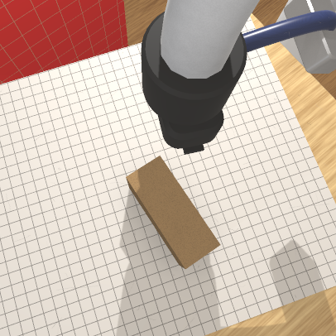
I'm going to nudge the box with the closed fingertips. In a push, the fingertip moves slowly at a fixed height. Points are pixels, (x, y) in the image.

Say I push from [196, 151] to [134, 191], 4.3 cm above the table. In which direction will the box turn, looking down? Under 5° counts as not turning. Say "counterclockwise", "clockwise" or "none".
counterclockwise
